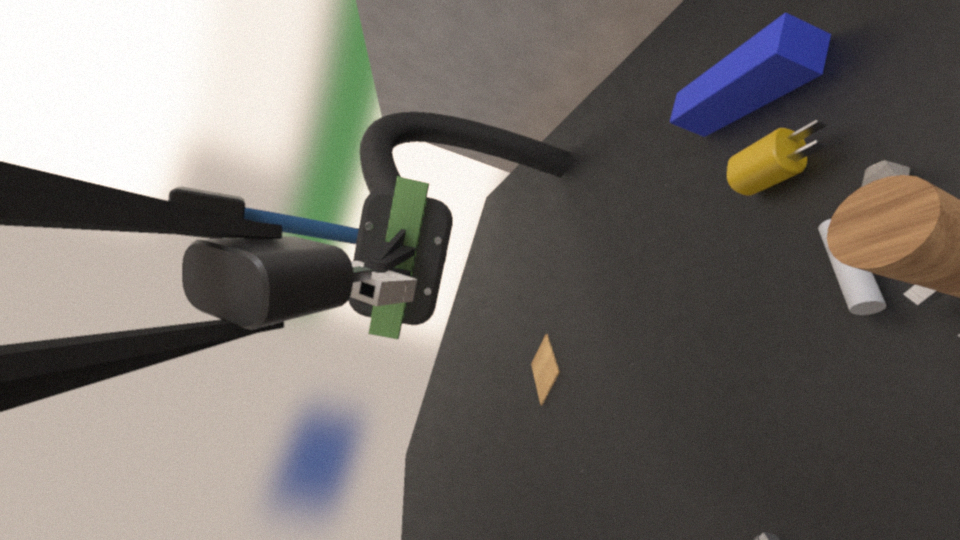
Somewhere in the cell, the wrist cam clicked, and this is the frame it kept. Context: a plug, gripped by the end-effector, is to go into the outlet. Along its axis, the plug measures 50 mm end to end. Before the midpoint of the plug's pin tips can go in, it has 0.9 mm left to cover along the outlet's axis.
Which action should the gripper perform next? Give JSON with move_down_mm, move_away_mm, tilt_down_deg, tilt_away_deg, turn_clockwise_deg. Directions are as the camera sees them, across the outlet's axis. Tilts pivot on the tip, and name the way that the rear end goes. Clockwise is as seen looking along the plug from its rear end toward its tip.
{"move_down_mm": 6.3, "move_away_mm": 0.1, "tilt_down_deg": -5, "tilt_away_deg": 1, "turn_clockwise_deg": 2}
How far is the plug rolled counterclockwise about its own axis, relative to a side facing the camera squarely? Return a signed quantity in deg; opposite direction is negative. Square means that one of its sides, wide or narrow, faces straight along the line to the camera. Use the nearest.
-17.3
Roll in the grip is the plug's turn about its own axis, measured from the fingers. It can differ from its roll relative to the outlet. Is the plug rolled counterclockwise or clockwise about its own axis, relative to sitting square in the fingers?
Clockwise
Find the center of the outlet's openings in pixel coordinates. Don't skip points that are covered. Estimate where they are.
x=346, y=282
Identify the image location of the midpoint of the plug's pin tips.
x=344, y=267
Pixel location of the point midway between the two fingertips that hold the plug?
x=279, y=276
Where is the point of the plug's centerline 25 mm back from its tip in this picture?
x=292, y=274
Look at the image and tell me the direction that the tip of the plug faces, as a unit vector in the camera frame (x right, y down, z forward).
[0.41, -0.10, 0.90]
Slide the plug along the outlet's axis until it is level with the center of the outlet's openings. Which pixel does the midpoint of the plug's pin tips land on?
x=346, y=267
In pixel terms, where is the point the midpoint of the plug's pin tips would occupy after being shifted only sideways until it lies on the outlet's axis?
x=344, y=282
